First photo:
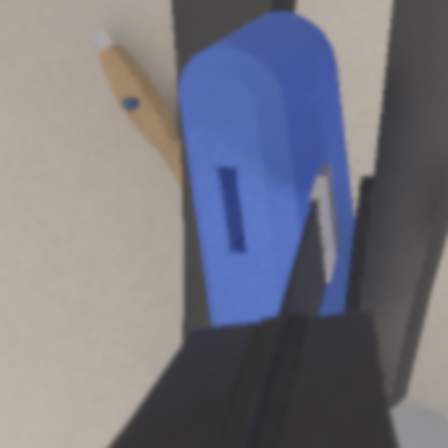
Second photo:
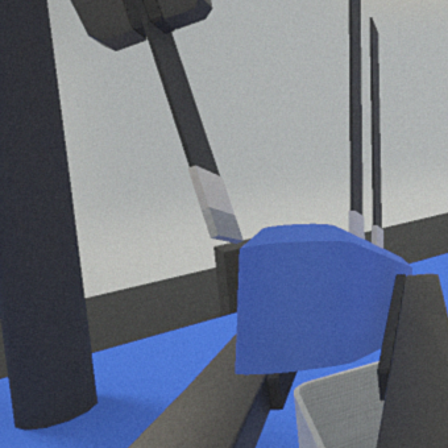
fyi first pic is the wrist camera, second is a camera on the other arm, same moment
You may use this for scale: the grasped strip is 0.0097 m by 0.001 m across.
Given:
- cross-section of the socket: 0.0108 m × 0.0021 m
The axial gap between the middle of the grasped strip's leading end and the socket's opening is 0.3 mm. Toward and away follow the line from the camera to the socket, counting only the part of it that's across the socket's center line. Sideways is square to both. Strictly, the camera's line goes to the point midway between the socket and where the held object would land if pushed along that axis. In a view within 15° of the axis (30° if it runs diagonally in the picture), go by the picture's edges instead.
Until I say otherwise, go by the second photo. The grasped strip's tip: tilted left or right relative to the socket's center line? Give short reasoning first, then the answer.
Tip at (227, 239)
30 mm back along its center line: (164, 49)
If it were straight, that would be at (236, 35)
The difference has a component of 72.8 px left
At about 7.48 px/mm, that's 72.8 / 7.48 = 9.7 mm
Its tail end leans asin(9.7 / 30) = 19° that way, so its tip points right
Answer: Right
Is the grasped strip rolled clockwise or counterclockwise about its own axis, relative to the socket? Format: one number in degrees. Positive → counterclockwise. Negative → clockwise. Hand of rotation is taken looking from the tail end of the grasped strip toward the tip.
0
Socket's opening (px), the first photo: (231, 211)
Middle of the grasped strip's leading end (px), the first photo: (330, 202)
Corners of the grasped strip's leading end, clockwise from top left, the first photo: (320, 163), (330, 162), (339, 241), (330, 242)
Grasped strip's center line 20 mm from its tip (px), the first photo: (307, 286)
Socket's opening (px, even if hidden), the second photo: (326, 236)
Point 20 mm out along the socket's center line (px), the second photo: (326, 100)
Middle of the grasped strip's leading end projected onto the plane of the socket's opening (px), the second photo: (227, 242)
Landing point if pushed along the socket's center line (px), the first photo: (331, 201)
